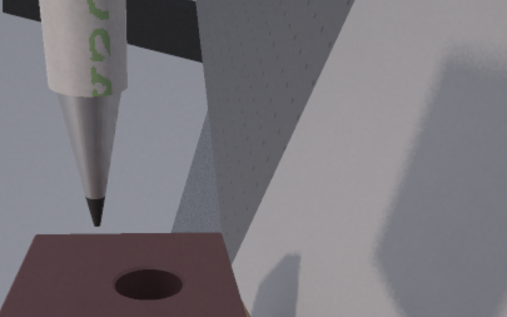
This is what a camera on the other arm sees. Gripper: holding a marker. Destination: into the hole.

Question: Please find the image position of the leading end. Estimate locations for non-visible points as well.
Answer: (97, 225)
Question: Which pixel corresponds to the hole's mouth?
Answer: (148, 282)
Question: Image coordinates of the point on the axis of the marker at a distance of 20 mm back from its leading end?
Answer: (89, 106)
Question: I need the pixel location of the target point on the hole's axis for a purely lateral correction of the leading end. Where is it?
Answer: (147, 232)
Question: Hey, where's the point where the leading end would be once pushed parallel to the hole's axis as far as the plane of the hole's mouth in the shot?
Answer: (101, 274)
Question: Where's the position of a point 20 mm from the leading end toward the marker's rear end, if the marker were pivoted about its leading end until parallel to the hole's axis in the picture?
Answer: (87, 102)
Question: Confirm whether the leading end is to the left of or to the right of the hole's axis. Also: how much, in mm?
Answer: 8.5 mm left
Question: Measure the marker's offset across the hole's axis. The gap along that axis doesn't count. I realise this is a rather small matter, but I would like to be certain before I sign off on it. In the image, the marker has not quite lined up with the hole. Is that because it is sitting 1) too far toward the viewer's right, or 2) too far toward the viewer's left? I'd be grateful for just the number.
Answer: 2
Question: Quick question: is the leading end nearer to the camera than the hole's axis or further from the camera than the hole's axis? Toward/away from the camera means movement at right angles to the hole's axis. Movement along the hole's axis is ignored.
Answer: further
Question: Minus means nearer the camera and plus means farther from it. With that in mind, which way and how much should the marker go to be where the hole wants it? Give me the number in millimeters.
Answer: -4.0 mm
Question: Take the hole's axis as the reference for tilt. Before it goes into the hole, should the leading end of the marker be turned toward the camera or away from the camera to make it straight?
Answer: toward
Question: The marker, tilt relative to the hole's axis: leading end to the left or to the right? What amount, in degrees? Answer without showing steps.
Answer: 1° left
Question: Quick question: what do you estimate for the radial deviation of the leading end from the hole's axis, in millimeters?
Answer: 9.4
